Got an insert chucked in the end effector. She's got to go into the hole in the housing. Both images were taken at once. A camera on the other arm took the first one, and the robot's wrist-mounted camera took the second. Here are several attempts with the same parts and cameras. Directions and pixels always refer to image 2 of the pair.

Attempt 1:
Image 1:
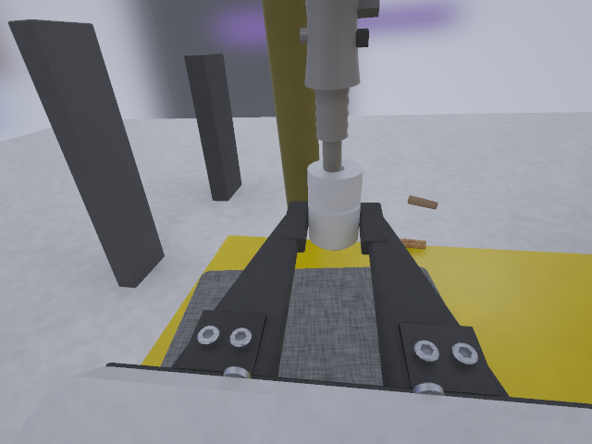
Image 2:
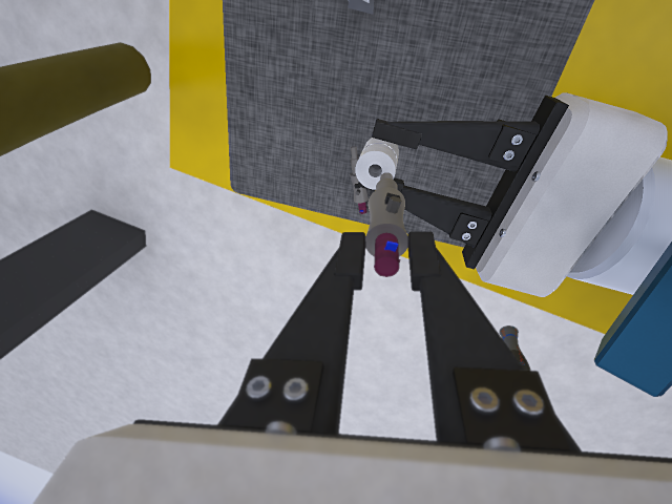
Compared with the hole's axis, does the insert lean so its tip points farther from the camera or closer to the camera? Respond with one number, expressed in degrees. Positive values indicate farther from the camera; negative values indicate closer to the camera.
-1
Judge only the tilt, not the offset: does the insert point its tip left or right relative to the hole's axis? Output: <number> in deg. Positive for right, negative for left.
-6
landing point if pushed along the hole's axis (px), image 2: (387, 176)
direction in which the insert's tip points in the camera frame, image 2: [0.12, -0.58, 0.81]

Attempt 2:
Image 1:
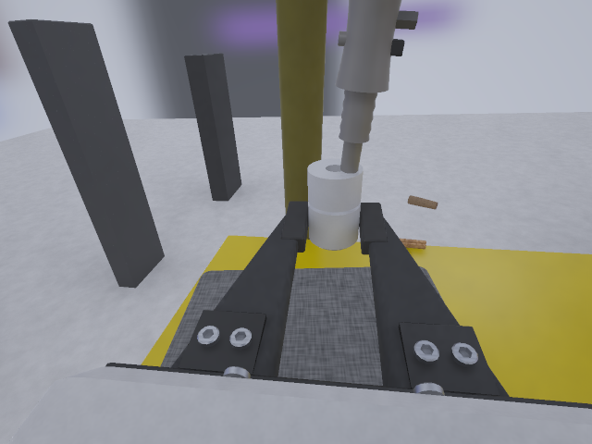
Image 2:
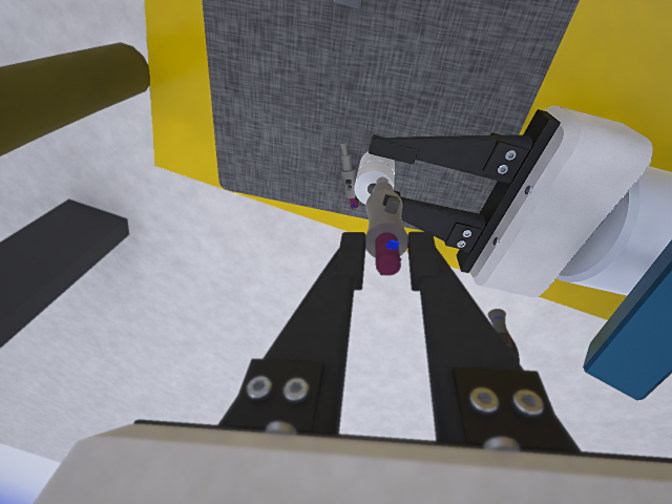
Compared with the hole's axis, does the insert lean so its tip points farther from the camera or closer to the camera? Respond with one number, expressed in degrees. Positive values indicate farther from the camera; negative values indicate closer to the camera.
5
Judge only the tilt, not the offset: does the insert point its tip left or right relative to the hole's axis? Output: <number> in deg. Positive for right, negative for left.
-4
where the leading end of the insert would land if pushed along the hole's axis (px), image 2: (382, 182)
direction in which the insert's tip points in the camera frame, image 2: [0.08, -0.54, 0.84]

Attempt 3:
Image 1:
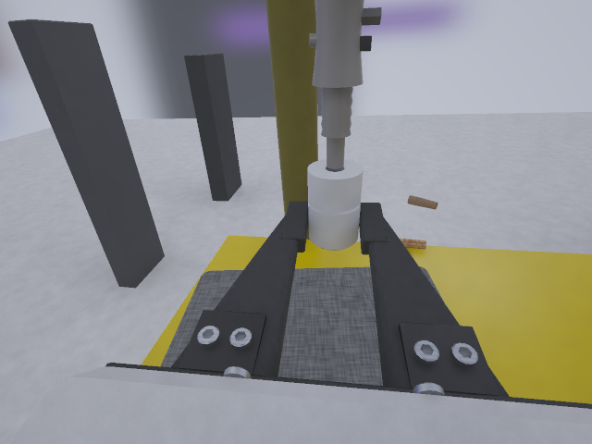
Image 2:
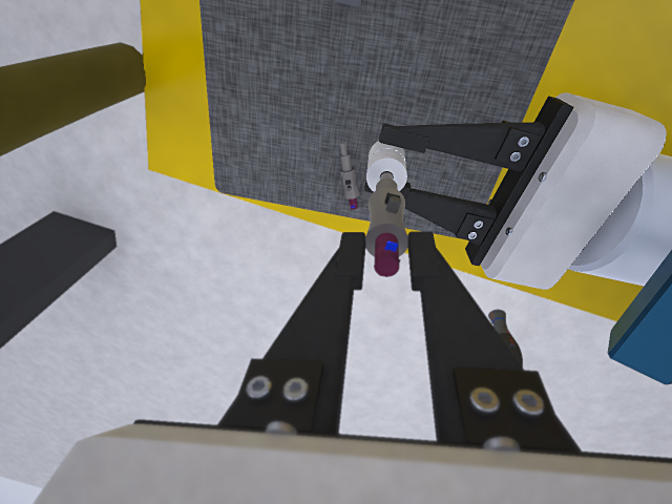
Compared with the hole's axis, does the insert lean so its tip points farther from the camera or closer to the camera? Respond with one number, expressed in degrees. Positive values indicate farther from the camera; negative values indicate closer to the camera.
0
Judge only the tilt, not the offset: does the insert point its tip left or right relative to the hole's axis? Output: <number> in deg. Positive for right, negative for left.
0
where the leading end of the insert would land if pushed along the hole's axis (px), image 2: (386, 177)
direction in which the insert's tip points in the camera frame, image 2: [0.12, -0.58, 0.81]

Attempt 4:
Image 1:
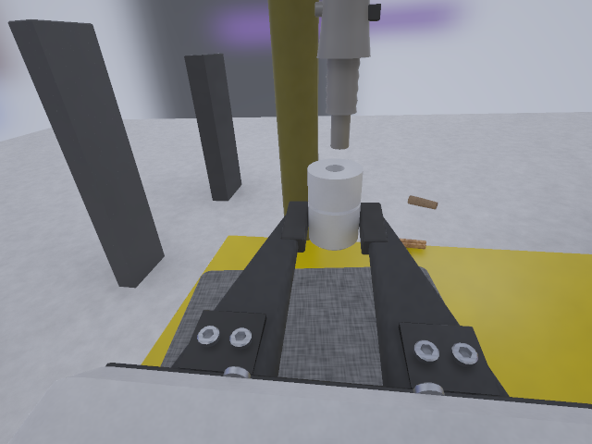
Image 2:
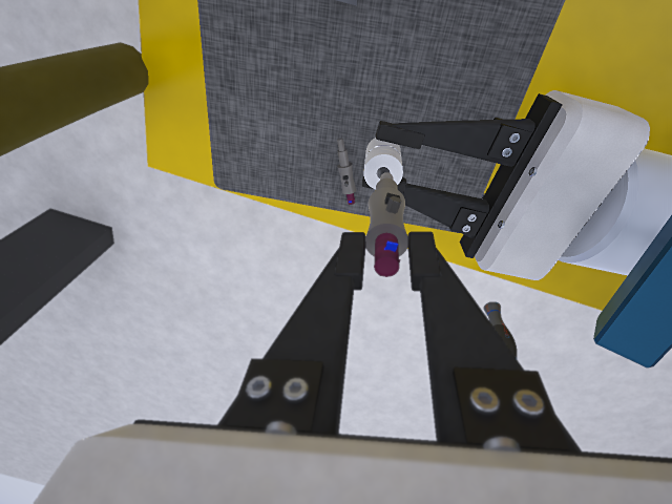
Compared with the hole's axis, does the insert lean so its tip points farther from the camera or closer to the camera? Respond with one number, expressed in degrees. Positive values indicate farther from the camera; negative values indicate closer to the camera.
1
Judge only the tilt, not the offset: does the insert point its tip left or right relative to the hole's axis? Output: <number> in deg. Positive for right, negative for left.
1
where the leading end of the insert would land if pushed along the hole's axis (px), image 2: (386, 171)
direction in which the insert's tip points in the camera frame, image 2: [0.12, -0.58, 0.81]
